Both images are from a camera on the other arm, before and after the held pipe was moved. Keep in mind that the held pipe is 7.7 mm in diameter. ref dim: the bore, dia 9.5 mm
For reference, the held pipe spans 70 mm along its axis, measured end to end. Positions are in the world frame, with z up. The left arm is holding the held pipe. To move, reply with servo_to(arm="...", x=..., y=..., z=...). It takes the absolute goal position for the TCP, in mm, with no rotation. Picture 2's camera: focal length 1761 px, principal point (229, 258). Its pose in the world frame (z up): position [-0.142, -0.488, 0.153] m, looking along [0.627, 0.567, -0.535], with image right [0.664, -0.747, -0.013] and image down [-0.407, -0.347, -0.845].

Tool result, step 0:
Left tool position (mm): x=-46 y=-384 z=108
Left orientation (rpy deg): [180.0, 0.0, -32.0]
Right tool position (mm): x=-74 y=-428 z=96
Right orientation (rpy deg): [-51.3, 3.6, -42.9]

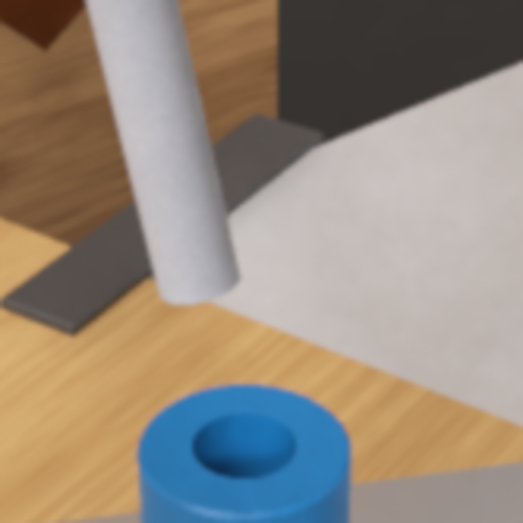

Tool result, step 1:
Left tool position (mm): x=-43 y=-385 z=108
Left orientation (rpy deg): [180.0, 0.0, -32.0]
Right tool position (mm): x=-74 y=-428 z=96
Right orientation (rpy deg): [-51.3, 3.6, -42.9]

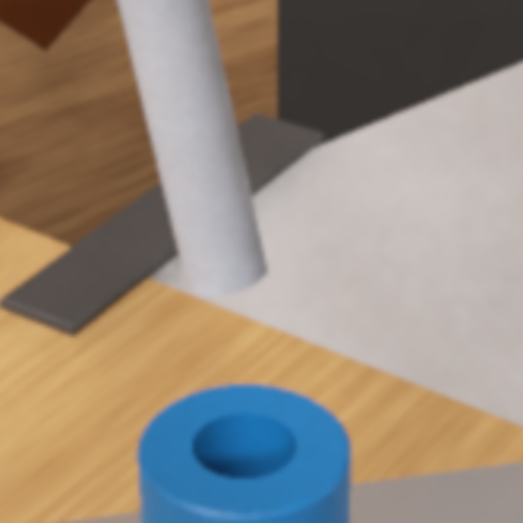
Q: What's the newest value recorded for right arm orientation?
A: [-51.3, 3.6, -42.9]
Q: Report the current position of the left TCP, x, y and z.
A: x=-43 y=-385 z=108
